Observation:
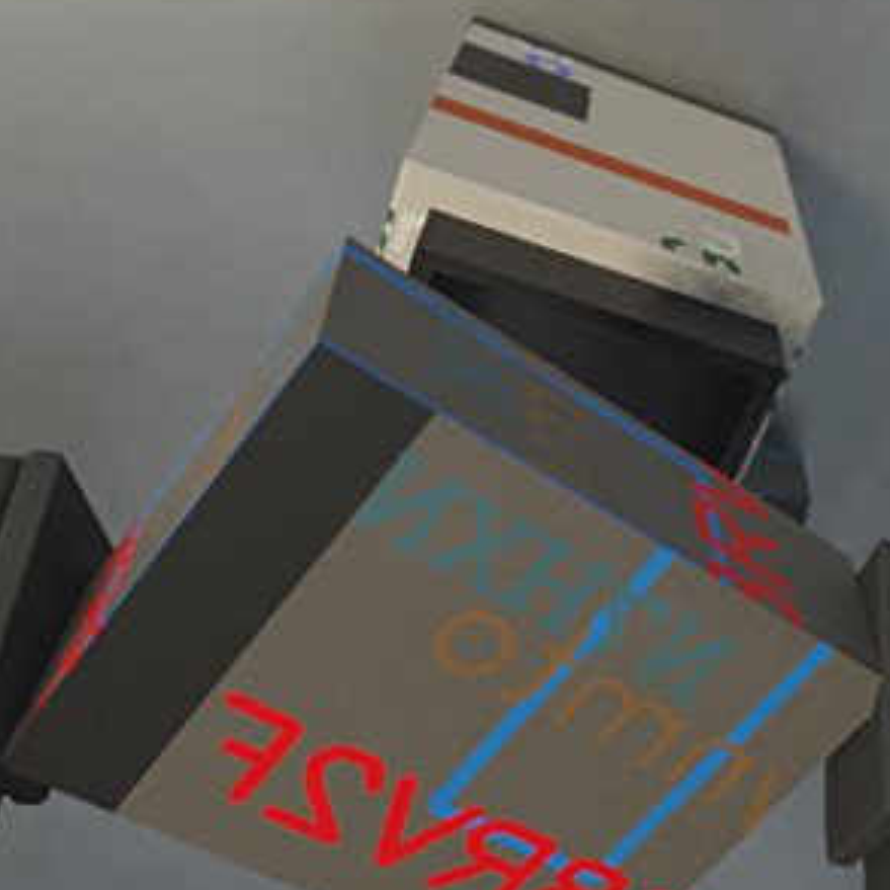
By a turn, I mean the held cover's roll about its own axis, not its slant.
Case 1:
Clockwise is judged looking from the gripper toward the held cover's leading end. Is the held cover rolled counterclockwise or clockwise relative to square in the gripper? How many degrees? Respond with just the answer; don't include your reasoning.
Clockwise, 31°
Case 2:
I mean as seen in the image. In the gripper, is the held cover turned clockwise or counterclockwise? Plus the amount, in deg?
Clockwise, 31°
